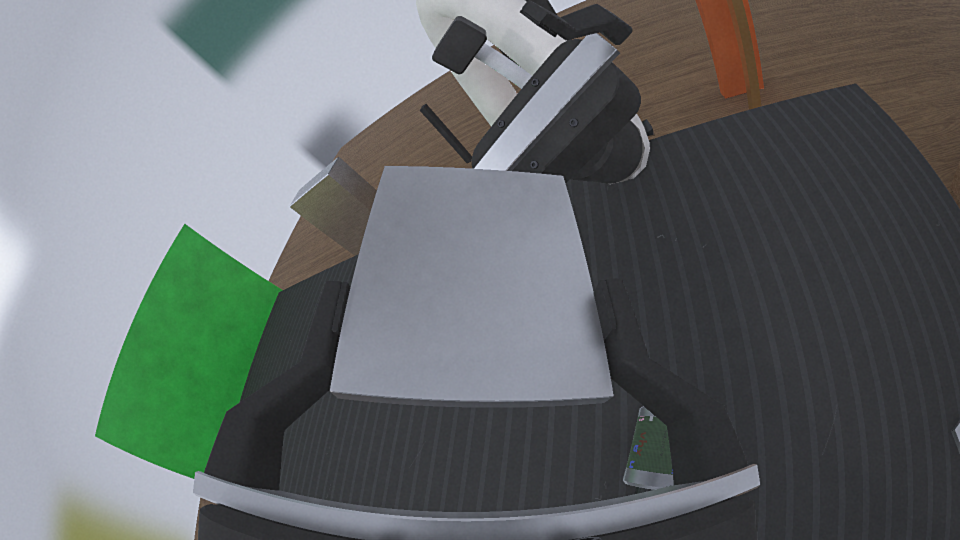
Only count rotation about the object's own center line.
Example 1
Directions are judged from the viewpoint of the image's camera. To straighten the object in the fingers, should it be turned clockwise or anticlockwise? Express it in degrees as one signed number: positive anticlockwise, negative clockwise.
4

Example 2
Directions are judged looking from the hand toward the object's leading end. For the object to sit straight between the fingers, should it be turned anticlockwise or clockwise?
anticlockwise

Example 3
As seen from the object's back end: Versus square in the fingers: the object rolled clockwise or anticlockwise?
clockwise

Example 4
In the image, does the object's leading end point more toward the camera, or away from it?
away

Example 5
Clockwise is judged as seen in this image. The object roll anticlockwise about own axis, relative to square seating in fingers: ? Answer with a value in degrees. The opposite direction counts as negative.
-4
